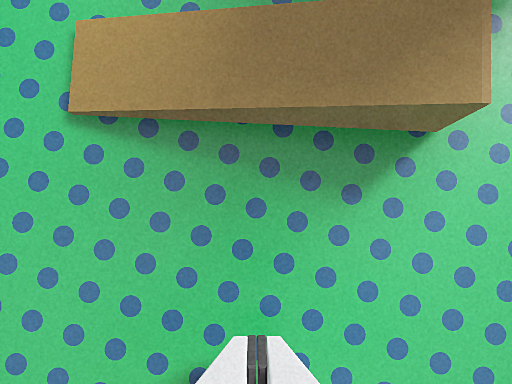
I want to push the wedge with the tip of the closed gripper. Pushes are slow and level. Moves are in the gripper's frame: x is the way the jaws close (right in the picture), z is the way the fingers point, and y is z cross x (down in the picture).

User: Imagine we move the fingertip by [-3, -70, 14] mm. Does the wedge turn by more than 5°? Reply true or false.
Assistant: true

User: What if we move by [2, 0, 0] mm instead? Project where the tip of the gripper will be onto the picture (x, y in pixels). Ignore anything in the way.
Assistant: [265, 350]
